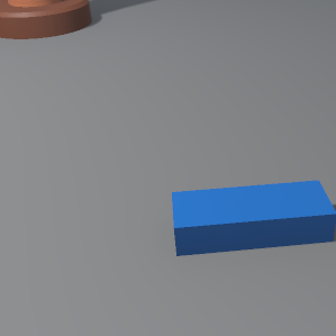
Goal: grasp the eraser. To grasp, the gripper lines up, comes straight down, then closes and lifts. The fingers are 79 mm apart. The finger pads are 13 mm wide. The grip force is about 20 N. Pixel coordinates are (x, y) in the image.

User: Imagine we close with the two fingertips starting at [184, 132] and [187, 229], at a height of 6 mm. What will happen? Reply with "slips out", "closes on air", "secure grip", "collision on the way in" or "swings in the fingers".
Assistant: collision on the way in
